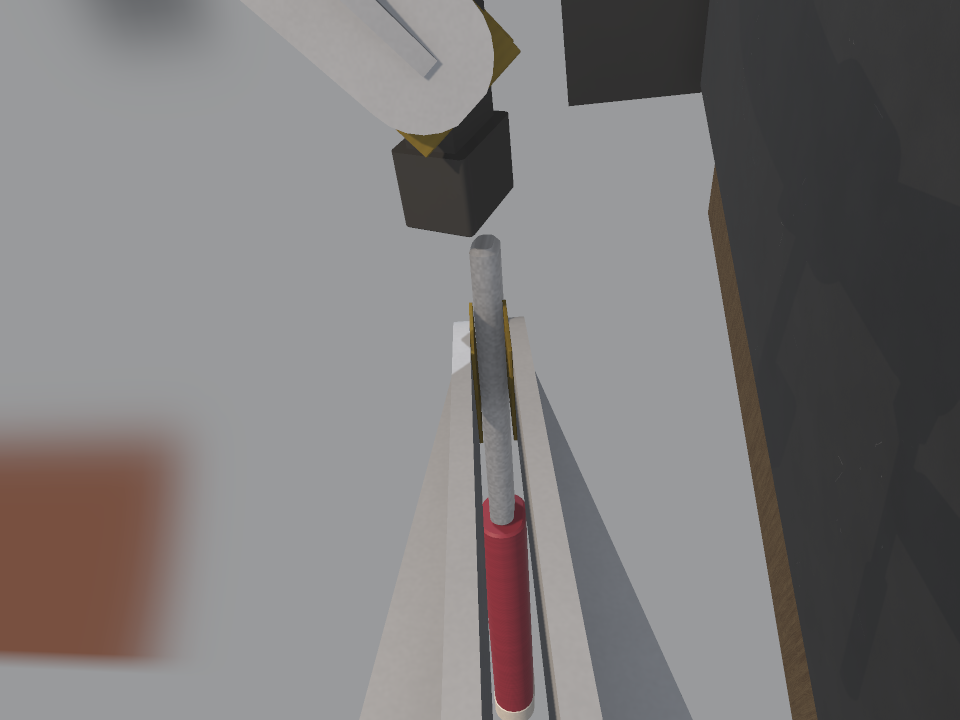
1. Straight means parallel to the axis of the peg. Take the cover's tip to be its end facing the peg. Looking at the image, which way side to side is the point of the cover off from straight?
Right

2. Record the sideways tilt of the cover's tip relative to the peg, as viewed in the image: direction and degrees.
Right, 2°

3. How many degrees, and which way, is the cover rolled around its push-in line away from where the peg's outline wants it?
21° clockwise.

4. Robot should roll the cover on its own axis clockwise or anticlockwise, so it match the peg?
anticlockwise

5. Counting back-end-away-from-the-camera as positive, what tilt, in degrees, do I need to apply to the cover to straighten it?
13 degrees

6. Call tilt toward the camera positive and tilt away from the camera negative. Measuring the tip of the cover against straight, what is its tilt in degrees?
-13°

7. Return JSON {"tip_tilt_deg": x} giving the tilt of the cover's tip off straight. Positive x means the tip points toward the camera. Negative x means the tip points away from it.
{"tip_tilt_deg": -13}

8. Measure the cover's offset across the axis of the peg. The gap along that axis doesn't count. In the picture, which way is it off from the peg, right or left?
left

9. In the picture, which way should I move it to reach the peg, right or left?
right

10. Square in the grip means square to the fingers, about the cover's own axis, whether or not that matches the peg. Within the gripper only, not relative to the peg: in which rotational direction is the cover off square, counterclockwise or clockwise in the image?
Clockwise

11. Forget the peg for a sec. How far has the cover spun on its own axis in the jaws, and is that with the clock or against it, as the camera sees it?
27 degrees with the clock
